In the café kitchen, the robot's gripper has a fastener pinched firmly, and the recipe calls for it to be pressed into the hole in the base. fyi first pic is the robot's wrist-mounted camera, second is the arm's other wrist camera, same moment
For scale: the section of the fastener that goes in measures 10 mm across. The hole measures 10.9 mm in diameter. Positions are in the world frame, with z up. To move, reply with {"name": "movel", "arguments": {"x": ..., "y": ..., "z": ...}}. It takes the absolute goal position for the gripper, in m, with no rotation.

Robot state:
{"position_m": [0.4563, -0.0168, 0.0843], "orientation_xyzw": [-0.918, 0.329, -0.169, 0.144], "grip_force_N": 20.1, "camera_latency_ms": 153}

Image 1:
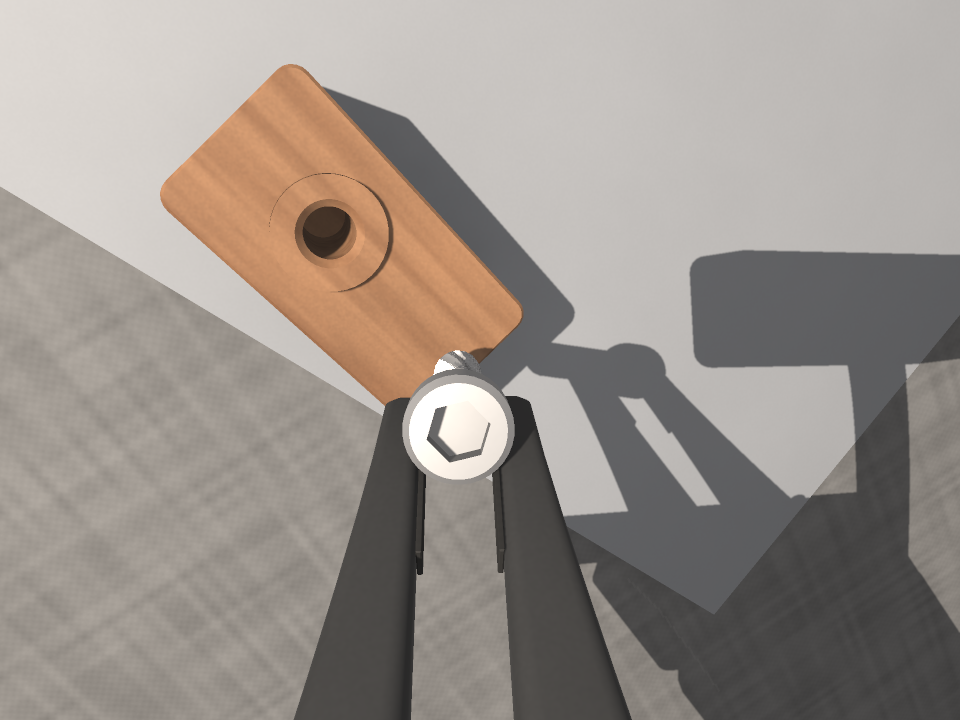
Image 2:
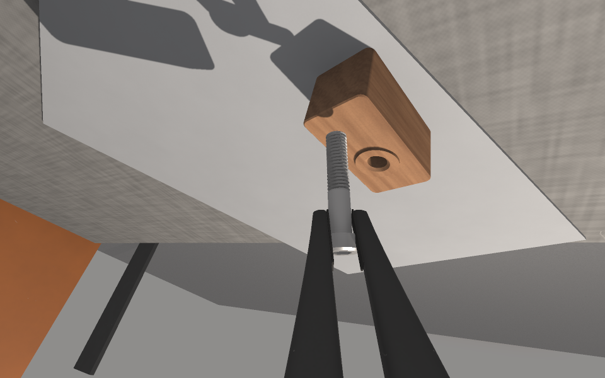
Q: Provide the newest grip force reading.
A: 20.1 N
